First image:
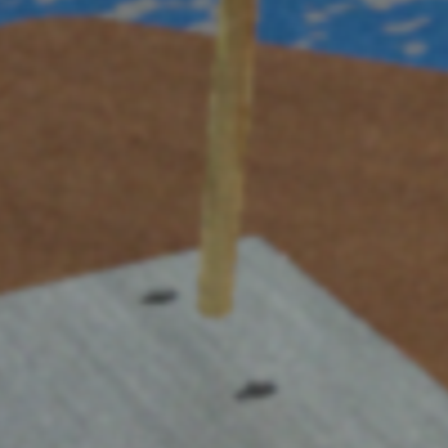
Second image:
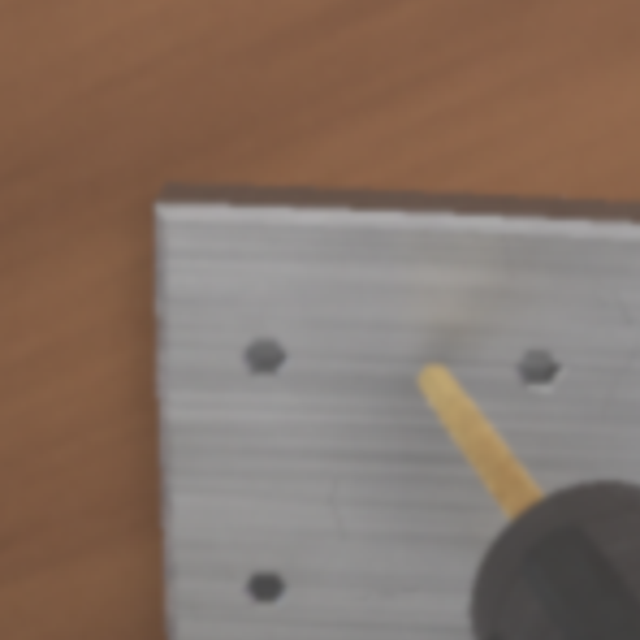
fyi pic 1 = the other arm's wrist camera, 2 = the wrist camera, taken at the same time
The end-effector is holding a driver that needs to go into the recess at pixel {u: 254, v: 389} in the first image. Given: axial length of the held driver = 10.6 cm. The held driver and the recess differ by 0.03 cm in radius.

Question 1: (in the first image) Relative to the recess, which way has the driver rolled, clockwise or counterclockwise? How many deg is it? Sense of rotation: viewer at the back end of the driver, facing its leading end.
Unclear from this view: somewhere between 24° clockwise and 6° counterclockwise. I'd look again from closer, or from another side.

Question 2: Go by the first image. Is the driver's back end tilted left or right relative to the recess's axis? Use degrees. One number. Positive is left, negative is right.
-10

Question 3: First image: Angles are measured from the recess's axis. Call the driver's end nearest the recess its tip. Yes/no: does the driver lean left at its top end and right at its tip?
no

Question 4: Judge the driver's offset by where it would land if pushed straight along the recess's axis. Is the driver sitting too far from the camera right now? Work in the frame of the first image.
Yes

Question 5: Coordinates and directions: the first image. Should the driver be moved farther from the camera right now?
No

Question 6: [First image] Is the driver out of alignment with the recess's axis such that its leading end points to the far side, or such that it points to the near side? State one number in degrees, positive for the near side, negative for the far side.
-12

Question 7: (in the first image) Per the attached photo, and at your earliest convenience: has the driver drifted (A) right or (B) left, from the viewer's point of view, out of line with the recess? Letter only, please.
B

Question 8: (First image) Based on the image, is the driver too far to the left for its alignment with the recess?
Yes
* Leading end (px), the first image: (213, 311)
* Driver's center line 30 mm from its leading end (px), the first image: (235, 43)
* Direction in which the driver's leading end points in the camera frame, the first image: [-0.06, 0.87, 0.49]
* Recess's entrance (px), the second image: (539, 370)
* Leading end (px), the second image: (433, 379)
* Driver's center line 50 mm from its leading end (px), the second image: (578, 578)
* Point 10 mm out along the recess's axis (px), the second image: (542, 410)
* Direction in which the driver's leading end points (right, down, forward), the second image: [-0.26, -0.37, 0.89]
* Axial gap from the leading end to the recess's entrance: 4.3 mm
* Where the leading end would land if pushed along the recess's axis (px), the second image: (434, 362)
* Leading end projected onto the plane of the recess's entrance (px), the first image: (218, 351)

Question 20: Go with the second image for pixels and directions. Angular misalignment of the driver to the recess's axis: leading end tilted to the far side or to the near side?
Far side
